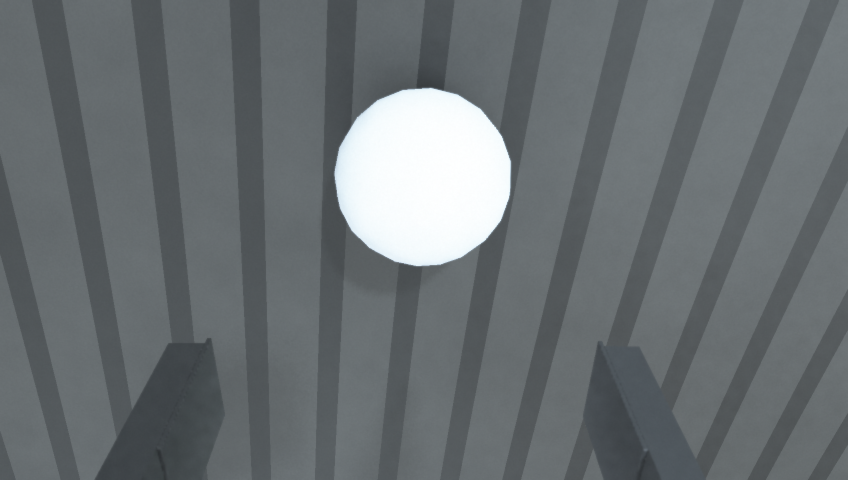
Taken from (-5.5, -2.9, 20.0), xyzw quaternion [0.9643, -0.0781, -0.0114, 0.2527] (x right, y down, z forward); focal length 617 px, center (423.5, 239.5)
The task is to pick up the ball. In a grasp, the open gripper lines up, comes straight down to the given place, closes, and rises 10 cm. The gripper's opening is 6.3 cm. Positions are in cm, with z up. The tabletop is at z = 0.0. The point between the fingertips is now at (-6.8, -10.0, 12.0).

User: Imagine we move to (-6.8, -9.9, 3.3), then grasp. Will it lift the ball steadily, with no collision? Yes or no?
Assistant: Yes

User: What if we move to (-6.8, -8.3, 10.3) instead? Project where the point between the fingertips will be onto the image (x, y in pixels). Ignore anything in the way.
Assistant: (390, 245)

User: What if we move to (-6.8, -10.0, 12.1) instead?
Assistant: (405, 381)

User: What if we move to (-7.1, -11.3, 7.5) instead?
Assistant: (404, 293)

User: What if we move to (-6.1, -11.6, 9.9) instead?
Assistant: (451, 365)

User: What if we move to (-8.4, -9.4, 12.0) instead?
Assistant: (304, 365)

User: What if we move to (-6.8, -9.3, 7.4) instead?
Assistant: (402, 219)

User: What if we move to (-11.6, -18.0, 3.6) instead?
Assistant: (314, 402)
